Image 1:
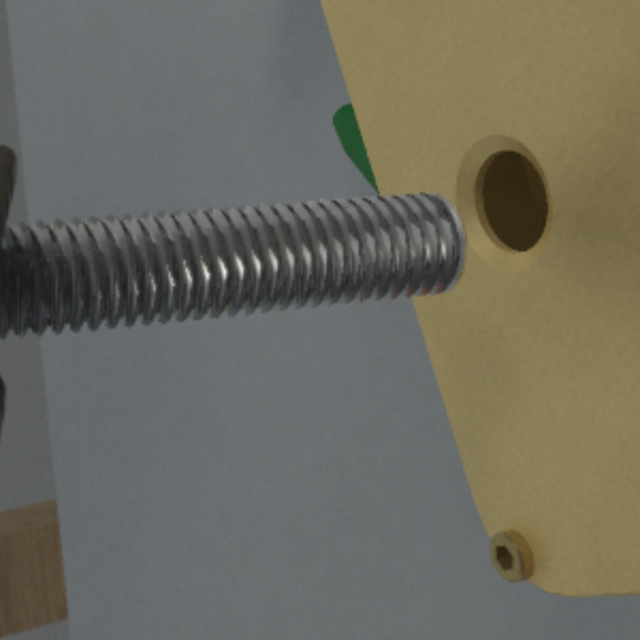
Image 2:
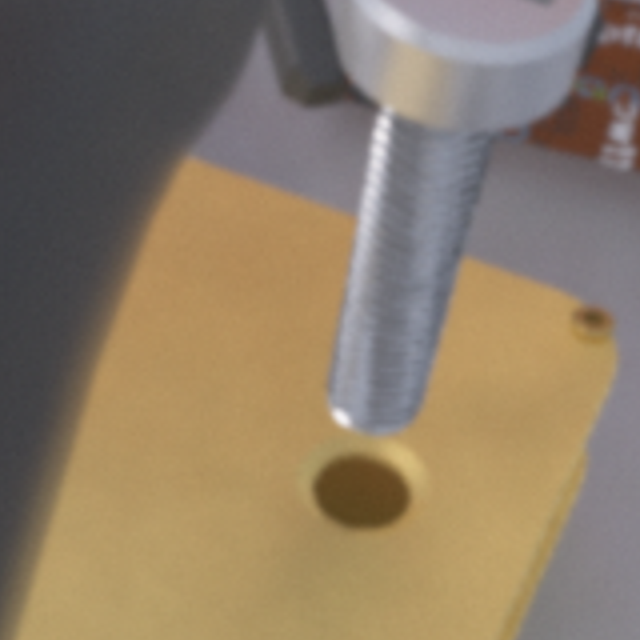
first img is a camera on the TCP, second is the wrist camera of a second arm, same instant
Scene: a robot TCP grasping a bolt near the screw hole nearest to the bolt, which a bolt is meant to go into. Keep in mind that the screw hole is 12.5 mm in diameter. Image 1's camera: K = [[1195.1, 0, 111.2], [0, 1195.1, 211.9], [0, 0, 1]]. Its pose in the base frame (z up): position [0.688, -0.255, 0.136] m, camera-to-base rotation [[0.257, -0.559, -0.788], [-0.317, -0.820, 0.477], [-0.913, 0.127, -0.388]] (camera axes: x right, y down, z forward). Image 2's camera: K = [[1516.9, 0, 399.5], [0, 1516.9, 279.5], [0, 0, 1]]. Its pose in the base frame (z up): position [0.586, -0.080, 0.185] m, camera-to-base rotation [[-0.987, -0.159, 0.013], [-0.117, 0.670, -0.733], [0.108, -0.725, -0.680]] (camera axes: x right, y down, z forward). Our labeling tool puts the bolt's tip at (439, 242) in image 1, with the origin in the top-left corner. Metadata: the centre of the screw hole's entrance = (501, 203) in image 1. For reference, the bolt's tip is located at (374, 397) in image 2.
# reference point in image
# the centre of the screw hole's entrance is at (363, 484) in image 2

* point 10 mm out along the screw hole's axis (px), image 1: (433, 213)
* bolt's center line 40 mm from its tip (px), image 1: (103, 272)
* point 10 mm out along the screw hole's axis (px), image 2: (371, 430)
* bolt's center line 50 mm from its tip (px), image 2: (444, 93)
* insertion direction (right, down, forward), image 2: [-0.11, 0.73, 0.68]
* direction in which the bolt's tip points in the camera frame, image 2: [-0.15, 0.64, 0.75]
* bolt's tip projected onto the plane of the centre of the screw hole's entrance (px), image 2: (365, 459)
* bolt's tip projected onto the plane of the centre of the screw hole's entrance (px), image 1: (518, 229)
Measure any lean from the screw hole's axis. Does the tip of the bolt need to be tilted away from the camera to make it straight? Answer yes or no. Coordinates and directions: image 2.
no
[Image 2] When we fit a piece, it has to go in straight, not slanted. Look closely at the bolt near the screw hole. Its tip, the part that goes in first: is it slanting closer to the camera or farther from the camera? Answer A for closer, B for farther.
B
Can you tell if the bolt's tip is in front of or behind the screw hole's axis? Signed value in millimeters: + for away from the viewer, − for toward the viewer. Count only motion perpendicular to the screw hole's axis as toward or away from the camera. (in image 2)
+4.0
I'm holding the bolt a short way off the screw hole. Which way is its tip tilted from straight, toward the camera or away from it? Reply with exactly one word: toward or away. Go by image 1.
toward
